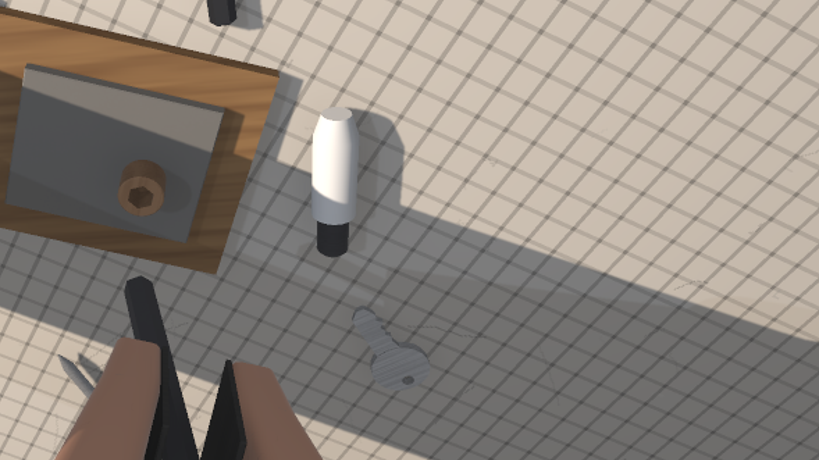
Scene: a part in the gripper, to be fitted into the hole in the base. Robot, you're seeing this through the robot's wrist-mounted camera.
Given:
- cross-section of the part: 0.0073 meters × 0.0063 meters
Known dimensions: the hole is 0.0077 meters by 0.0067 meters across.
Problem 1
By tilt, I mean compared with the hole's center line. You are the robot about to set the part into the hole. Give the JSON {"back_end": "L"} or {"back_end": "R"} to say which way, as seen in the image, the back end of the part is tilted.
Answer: {"back_end": "R"}
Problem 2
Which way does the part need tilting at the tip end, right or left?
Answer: Right
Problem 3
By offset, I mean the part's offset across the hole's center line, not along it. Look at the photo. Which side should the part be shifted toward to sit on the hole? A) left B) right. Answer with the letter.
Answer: A
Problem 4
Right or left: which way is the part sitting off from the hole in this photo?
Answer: right
